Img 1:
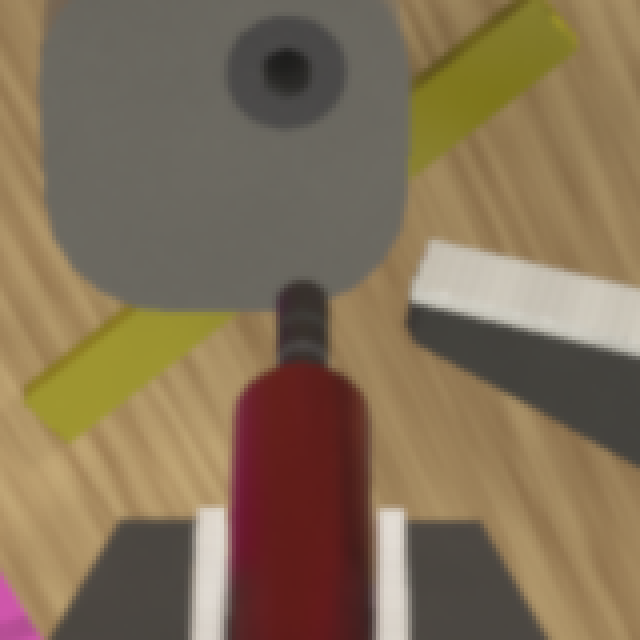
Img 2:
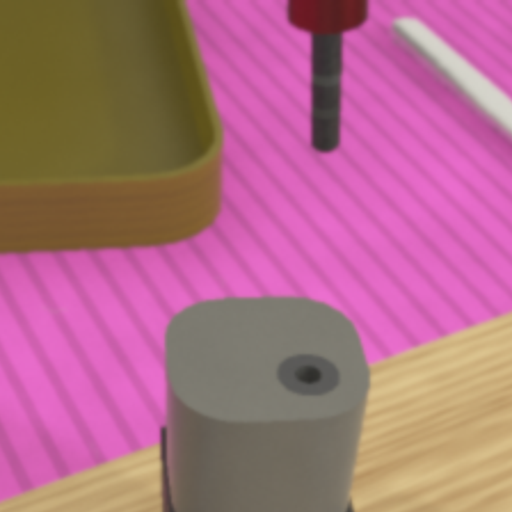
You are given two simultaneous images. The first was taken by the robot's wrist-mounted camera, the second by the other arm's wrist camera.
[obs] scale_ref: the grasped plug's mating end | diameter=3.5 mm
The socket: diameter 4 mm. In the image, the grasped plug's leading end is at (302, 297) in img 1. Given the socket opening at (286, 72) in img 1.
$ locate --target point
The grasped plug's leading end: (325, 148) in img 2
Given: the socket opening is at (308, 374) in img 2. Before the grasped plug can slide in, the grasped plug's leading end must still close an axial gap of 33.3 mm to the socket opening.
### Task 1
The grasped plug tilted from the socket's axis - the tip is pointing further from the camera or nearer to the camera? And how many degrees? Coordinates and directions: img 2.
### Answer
nearer, 1.5 degrees
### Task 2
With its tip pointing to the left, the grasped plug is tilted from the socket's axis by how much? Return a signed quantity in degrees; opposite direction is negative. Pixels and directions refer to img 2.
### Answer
-5.4
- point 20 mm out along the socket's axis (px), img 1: (296, 191)
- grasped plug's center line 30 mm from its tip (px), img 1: (300, 578)
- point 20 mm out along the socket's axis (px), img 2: (323, 250)
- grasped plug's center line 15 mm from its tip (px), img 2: (327, 6)
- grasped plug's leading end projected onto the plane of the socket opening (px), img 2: (300, 374)
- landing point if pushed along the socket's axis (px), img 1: (284, 87)
